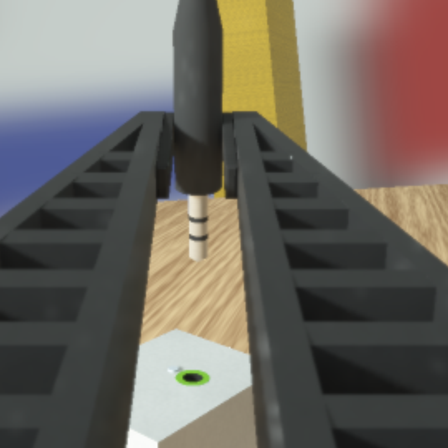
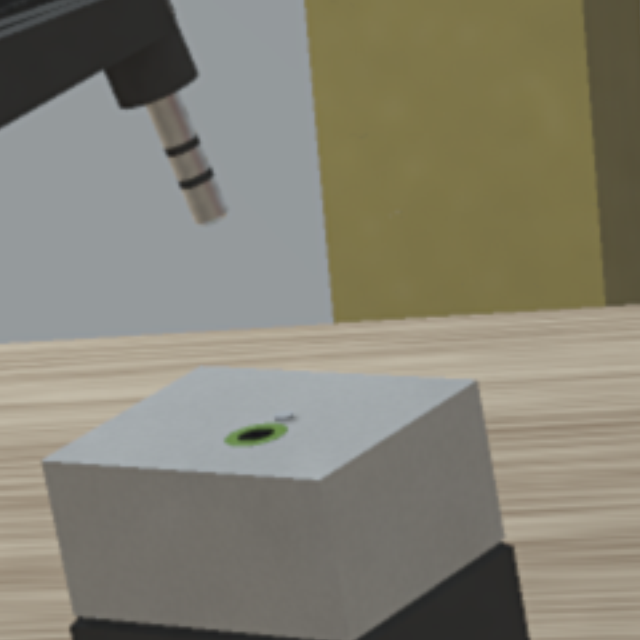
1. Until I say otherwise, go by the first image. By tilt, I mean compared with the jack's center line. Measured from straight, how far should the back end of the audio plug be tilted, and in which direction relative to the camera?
12°, away from the camera

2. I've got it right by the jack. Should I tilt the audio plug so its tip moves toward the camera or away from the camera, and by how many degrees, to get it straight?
Tip toward the camera, 12°

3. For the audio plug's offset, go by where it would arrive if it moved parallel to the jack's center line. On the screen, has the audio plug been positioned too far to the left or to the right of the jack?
It has been positioned too far to the right.

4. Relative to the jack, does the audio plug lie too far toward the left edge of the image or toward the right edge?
It lies too far toward the right edge.
